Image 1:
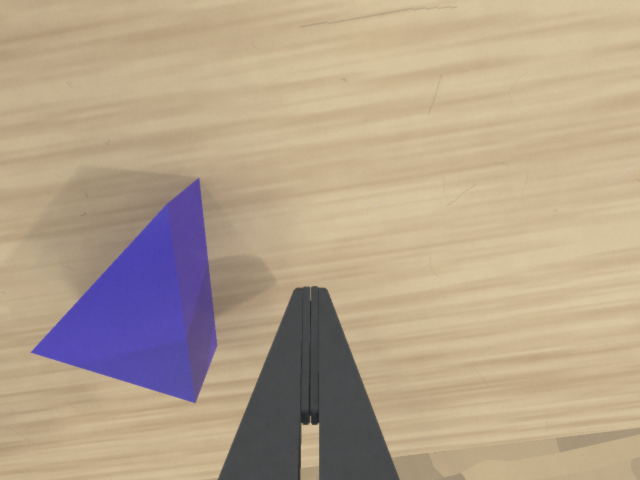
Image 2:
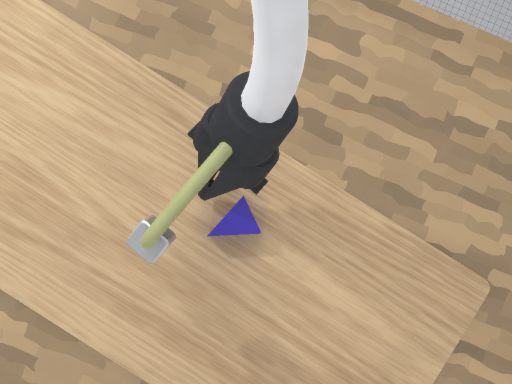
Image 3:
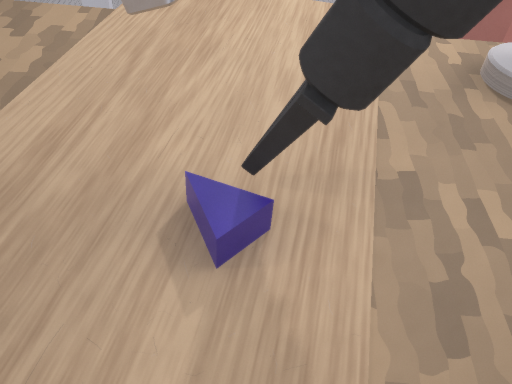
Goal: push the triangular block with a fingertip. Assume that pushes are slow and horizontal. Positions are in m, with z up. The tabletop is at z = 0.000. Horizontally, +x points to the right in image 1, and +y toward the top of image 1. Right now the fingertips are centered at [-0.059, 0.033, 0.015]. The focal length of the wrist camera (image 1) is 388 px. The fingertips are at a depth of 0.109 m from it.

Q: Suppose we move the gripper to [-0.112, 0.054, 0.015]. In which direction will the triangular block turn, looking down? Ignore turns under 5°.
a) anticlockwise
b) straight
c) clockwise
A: a

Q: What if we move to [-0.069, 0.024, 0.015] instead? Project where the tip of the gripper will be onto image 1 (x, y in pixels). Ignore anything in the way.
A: [279, 323]

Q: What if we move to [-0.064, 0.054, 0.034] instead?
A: [288, 257]

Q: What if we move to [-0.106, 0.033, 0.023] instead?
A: [133, 312]

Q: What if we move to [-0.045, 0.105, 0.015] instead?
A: [376, 1]
